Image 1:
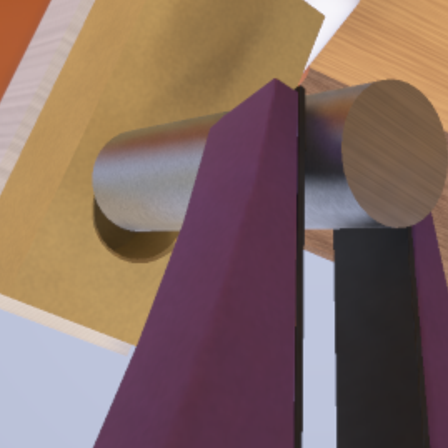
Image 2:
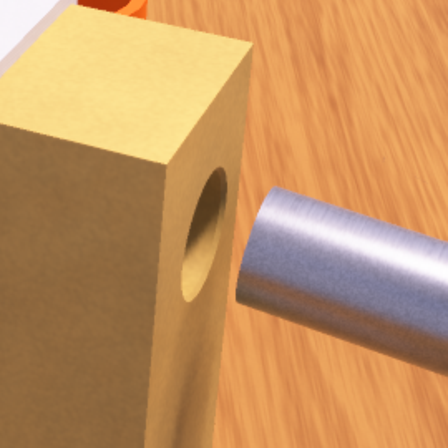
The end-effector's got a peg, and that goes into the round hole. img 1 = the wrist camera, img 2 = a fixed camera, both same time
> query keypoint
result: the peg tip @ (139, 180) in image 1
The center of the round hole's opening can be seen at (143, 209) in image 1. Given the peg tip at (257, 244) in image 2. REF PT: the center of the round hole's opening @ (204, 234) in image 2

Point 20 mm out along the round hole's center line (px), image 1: (212, 216)
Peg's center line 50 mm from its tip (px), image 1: (388, 154)
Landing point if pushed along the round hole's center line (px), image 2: (215, 233)
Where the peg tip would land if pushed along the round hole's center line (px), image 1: (124, 179)
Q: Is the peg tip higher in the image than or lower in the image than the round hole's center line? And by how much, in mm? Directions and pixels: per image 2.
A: Higher, 0.4 mm
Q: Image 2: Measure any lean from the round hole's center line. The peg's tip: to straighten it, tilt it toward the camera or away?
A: Away, by 2°.
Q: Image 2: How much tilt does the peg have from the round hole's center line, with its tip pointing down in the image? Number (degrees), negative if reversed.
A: -4
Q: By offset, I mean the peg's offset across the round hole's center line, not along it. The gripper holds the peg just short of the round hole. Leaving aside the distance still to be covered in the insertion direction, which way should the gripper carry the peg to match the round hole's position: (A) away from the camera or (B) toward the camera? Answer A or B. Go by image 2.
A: B
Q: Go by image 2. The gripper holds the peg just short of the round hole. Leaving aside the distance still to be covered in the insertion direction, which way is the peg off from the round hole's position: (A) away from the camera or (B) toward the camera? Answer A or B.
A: A
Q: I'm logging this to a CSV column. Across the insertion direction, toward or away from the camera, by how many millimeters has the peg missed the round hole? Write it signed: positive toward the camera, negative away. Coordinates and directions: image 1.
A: 3.4
